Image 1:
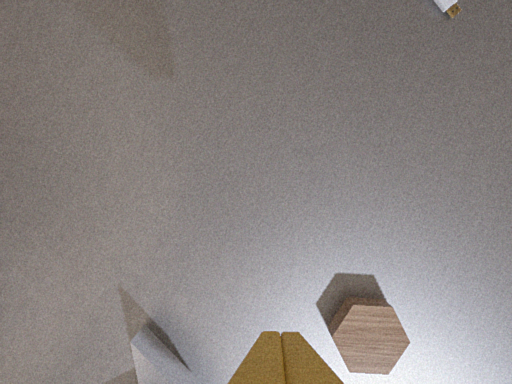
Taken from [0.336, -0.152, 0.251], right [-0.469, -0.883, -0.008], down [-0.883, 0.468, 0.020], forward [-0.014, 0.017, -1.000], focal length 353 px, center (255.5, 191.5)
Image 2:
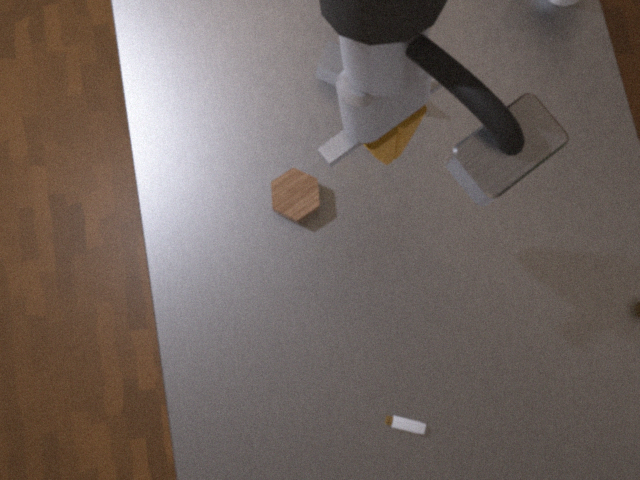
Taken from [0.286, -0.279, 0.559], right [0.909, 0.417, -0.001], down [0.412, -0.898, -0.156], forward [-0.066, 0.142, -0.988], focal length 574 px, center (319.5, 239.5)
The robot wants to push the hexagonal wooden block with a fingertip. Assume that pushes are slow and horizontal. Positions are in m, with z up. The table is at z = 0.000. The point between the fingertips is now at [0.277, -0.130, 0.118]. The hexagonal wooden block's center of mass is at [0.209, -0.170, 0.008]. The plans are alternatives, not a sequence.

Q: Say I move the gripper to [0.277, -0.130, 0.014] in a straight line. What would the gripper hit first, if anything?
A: Nothing

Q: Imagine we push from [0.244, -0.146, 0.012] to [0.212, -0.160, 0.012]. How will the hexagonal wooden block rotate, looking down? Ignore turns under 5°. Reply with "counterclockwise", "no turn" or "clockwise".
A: counterclockwise

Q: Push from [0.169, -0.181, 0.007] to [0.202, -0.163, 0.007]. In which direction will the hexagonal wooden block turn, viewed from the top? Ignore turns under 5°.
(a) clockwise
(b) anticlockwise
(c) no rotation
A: a

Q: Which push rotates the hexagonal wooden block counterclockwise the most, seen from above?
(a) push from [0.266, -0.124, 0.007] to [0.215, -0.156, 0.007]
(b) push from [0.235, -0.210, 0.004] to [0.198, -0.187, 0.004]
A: (a)

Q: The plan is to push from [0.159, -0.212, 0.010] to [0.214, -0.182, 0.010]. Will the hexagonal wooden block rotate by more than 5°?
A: Yes

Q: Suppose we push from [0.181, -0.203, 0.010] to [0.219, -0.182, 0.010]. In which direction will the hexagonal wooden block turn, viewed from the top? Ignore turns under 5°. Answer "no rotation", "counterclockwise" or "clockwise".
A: counterclockwise

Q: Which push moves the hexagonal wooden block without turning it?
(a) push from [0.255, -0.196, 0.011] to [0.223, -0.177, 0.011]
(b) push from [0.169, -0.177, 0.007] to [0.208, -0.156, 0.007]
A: (a)

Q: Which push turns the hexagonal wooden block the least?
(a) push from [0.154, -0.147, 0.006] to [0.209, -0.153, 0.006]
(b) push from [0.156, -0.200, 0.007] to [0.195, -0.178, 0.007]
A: (b)
